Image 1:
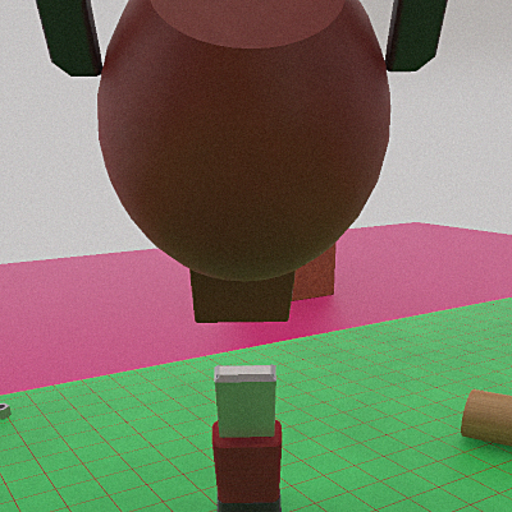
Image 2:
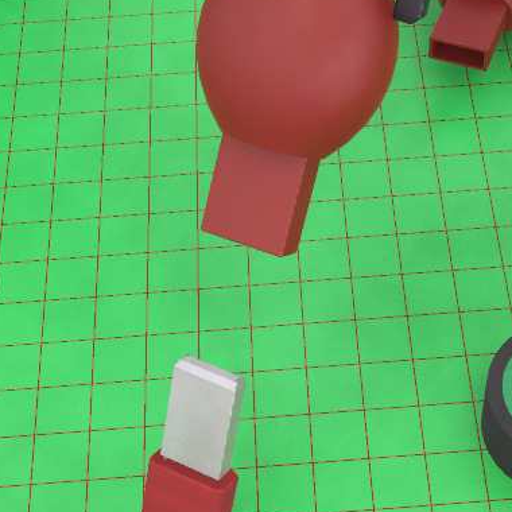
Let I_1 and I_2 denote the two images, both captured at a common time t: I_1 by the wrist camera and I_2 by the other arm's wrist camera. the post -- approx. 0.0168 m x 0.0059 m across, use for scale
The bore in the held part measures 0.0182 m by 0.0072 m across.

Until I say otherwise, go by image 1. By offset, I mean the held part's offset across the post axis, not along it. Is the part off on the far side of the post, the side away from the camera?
No
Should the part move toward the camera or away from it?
away
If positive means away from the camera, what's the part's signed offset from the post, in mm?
-7.6 mm
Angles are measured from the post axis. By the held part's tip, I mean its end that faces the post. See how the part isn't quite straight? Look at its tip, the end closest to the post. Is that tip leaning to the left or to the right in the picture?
Left
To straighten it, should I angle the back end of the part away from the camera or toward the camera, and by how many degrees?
Away from the camera, 13 degrees
